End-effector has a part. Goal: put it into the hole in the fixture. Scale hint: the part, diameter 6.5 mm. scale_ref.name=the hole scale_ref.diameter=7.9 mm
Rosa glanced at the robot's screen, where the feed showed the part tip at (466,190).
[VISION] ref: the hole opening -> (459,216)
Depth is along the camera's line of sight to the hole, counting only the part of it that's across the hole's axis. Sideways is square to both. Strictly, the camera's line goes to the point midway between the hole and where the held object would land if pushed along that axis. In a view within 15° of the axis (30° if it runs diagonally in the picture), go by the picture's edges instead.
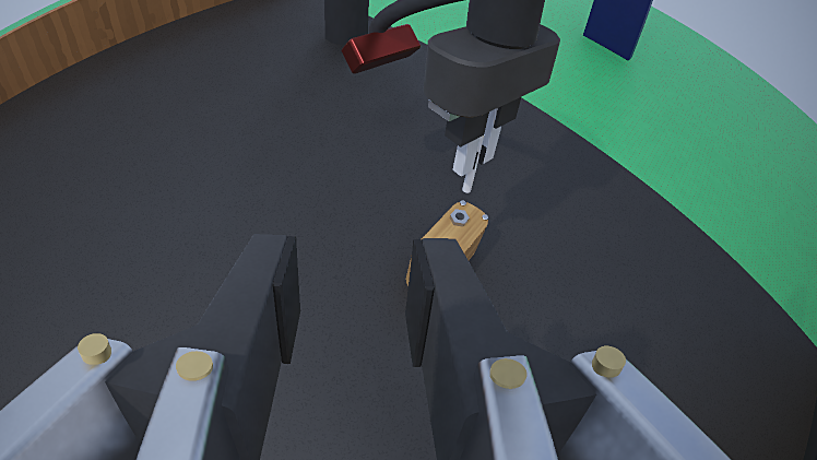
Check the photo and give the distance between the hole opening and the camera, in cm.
32.4 cm
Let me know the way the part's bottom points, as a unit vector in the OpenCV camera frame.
[-0.01, 0.77, 0.63]
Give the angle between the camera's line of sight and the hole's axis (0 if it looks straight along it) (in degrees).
41
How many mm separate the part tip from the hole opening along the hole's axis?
33.3 mm
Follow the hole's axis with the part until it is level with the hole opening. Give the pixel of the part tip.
(457,217)
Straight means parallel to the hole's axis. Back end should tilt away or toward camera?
toward
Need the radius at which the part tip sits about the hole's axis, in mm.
2.9
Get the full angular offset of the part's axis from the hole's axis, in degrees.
8
